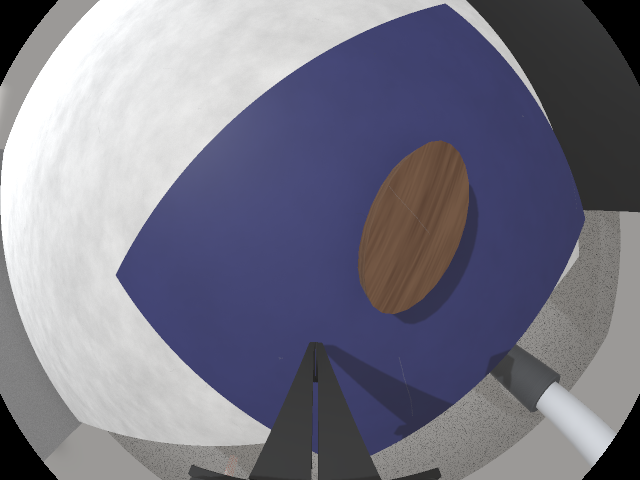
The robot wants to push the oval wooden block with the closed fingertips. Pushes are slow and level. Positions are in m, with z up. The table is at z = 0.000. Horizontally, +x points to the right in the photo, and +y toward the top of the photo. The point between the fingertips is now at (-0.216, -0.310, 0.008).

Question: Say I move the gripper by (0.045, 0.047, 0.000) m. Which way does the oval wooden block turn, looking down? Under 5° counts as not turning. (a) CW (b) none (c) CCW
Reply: b

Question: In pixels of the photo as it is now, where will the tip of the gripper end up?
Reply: (376, 287)

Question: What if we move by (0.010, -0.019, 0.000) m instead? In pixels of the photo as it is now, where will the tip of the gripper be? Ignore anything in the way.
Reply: (328, 362)
